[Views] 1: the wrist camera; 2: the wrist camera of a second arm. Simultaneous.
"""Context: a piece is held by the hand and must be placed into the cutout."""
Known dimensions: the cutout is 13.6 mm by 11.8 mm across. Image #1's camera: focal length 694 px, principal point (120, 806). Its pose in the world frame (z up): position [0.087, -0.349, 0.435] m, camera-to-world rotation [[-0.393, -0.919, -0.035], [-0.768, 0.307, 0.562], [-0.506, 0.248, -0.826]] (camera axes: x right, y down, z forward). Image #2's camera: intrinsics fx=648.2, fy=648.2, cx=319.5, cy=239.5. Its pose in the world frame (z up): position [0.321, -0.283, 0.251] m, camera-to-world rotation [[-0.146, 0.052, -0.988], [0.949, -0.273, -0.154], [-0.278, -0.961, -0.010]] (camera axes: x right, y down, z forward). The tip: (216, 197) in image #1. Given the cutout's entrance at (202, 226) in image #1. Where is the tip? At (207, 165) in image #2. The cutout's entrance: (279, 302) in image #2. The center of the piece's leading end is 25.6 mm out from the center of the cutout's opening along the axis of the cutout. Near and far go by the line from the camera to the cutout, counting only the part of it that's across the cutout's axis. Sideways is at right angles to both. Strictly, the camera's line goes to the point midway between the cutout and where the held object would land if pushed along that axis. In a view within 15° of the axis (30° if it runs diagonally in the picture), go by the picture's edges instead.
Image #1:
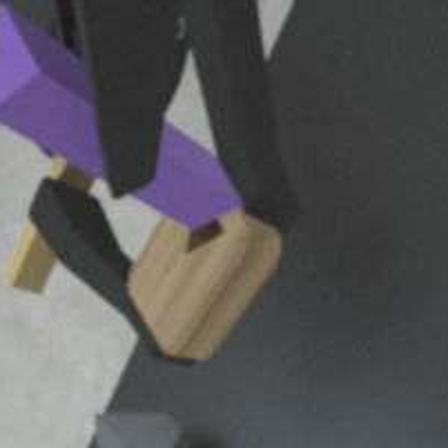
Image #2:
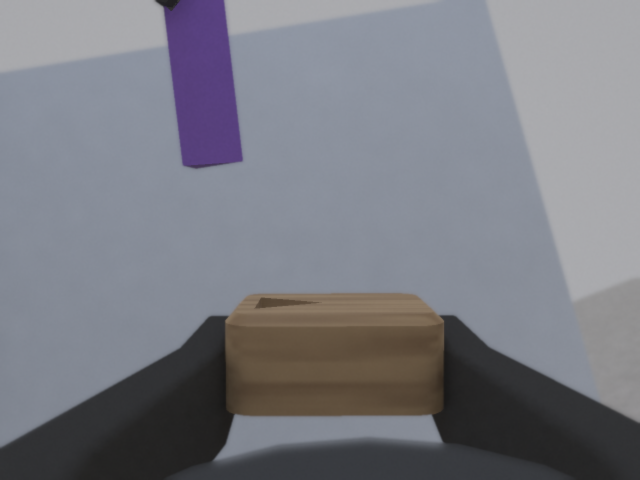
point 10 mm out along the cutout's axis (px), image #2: (279, 246)
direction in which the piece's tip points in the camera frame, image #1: [0.64, -0.28, 0.72]
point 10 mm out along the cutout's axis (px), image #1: (177, 217)
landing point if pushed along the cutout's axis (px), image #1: (282, 222)
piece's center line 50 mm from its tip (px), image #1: (47, 89)
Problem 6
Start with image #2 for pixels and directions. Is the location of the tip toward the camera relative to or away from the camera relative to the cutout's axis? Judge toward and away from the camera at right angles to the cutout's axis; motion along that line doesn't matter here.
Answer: away
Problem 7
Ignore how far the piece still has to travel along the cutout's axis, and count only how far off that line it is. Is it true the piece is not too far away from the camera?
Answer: No
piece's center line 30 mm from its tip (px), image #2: (189, 17)
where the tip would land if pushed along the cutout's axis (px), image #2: (208, 289)
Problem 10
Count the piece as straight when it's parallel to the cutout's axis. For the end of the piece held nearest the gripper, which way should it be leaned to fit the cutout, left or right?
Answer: right
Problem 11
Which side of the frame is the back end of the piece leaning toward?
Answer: Left
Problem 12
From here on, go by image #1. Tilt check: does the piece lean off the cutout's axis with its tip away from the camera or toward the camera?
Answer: away
